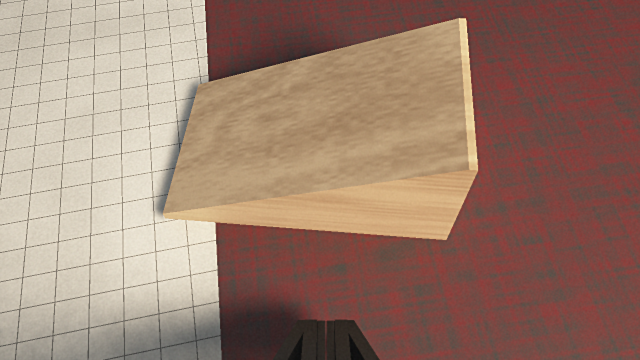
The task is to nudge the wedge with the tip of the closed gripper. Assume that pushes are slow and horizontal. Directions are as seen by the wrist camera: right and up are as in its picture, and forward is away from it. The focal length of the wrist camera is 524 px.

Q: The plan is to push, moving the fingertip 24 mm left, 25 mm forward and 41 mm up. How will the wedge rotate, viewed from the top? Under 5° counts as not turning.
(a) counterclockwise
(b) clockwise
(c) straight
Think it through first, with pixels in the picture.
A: The push goes from (325, 340) to (243, 175).
In the picture, it goes mostly up.
The center of mass is at (350, 136). Projected to the push's height, it's at (350, 145).
The push's line passes left of the center of mass.
Pushing up, left of the center of mass, turns it clockwise.
Answer: b

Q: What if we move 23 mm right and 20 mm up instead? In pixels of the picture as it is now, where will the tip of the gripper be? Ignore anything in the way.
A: (419, 259)
